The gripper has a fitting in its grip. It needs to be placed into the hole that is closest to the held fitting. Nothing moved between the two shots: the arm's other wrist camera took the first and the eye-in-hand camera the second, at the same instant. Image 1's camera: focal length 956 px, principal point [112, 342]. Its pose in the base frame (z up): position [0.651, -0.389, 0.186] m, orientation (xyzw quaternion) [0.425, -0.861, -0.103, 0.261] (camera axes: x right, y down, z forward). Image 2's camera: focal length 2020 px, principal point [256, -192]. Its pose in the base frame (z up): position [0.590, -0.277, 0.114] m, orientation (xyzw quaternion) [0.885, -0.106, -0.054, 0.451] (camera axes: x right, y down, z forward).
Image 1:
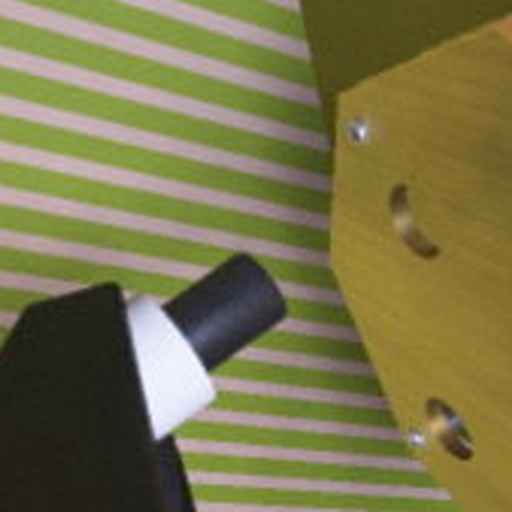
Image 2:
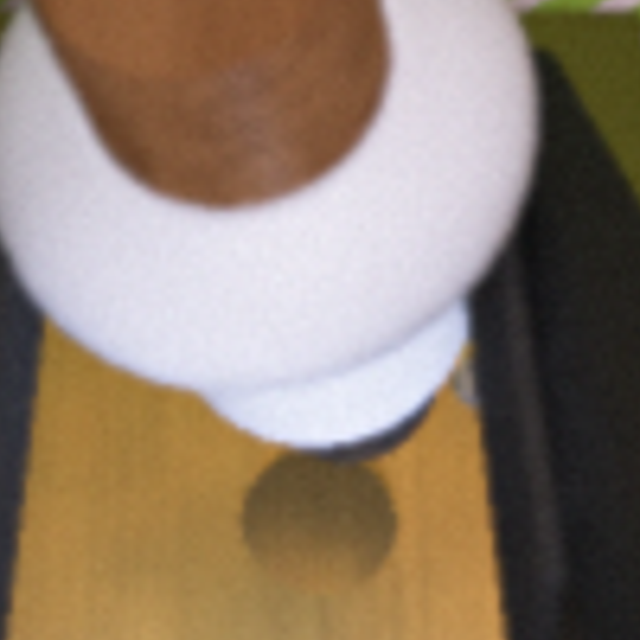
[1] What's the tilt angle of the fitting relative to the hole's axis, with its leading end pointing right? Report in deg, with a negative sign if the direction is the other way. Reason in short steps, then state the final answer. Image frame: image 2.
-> Leading end at [350, 376]
50 mm back along its center line: [237, 68]
If it were straight, that would be at [385, 45]
The difference has a component of 143.9 px left
At about 18.42 px/mm, that's 143.9 / 18.42 = 7.8 mm
Its tail end leans asin(7.8 / 50) = 9° that way, so its leading end points right
Answer: 9

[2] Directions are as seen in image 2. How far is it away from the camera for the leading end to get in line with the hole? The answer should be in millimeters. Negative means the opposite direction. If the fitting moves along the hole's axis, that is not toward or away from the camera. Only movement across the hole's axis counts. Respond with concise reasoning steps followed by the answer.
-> Image 2: leading end at [350, 376], hole at [319, 512]
Image 1: leading end at [263, 284], hole at [414, 221]
Let g be the gap along the axis, d the offset away from image 2's camera, and s the offset to the right in image 2
s ≈ 1.4 mm
In image 2 it looks 9.7 mm out along the axis: 0.29 g + 0.96 d - 0.01 s = 9.7
In image 1 it looks 25.0 mm out along the axis: 0.88 g + 0.37 d - 0.3 s = 25.0
Solving: g = 28.2 mm, d = 1.6 mm
Answer: -1.6

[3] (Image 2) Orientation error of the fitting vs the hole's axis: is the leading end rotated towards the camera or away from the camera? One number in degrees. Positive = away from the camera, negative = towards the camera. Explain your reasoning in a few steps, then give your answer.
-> Leading end at [350, 376]
50 mm back along its center line: [237, 68]
If it were straight, that would be at [385, 45]
The difference has a component of 32.8 px towards the camera
At about 16.23 px/mm, that's 32.8 / 16.23 = 2.0 mm
Its tail end leans asin(2.0 / 50) = 2° that way, so its leading end points away from the camera
Answer: 2

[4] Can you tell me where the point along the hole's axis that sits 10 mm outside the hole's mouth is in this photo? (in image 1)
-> [364, 247]

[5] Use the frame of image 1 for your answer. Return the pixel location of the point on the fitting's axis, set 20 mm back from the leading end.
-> [163, 355]

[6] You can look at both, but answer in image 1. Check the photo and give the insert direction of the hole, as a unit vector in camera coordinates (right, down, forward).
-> [0.88, -0.44, 0.17]

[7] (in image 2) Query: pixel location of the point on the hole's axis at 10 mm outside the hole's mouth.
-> [322, 475]

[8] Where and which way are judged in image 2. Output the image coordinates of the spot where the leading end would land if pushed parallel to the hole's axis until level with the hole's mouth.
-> [337, 495]

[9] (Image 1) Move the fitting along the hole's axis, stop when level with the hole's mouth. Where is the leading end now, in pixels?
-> [407, 211]
